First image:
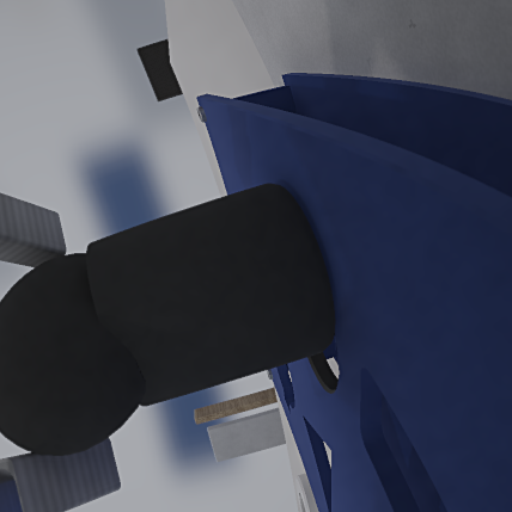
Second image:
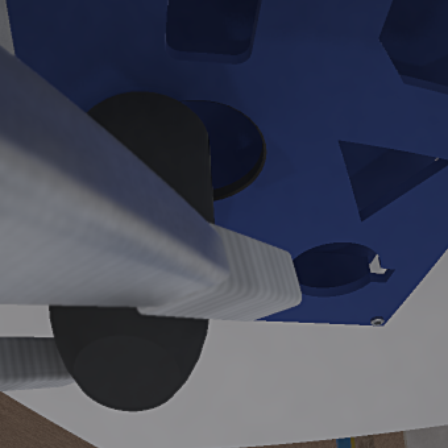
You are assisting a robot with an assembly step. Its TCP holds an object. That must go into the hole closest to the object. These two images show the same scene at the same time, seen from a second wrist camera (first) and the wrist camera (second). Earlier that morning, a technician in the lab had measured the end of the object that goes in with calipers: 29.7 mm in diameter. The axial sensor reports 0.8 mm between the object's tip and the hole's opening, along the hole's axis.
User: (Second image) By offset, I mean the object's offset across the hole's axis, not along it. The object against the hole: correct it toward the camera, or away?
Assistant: away
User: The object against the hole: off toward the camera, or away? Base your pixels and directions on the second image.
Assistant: toward the camera
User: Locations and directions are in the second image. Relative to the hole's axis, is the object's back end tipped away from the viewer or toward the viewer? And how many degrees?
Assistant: 1 deg toward
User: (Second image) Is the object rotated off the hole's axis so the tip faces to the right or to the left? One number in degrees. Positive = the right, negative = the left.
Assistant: -1
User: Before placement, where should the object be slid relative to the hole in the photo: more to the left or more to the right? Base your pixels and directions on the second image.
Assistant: It should be slid more to the right.
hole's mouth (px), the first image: (307, 312)
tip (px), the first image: (301, 265)
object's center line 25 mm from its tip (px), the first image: (162, 309)
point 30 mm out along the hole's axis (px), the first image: (159, 355)
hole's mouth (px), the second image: (195, 156)
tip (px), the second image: (141, 143)
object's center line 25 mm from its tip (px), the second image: (135, 229)
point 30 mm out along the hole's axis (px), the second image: (196, 262)
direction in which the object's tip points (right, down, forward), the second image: [-0.03, -0.89, 0.45]
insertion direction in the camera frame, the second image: [-0.01, -0.90, 0.44]
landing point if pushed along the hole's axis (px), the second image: (141, 141)
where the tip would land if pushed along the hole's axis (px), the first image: (305, 264)
